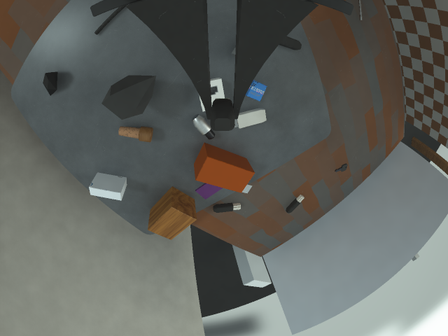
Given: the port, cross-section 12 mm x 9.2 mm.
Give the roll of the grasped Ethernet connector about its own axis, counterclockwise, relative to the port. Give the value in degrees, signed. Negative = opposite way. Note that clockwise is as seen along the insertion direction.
-9
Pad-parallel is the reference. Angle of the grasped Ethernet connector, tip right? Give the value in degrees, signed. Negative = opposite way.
0
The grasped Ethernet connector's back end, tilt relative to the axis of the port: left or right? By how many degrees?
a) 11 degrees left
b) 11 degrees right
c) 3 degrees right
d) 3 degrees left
a
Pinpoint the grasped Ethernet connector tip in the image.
(222, 101)
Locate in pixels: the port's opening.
(212, 89)
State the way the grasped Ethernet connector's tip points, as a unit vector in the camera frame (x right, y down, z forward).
[-0.01, -0.59, 0.81]
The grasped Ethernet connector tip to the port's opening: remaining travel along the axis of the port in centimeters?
Unclear from nearly end-on: roughly 6.50 to 8.80 cm. A side view would settle it.
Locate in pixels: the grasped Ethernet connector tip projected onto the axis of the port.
(223, 102)
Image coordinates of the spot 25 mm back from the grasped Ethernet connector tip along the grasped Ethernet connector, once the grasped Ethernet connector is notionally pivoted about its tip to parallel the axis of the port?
(229, 109)
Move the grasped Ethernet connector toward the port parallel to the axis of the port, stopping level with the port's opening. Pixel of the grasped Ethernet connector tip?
(211, 89)
